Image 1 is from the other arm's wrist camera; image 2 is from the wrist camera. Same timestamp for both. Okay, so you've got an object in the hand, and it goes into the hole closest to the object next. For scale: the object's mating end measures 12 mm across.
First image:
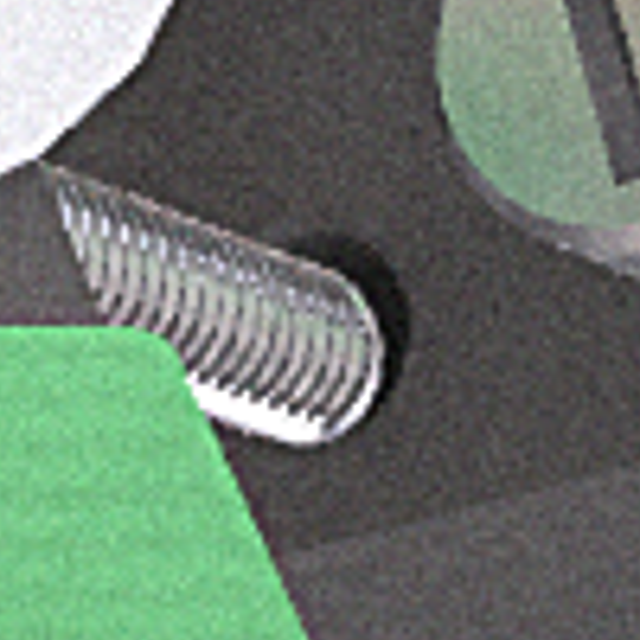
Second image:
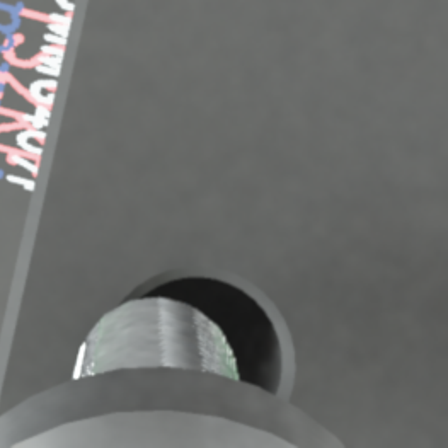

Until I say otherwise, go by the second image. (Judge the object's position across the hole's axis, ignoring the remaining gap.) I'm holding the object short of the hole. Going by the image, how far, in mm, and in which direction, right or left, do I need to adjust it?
3.2 mm, right

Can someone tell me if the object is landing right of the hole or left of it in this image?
It's landing left of it.
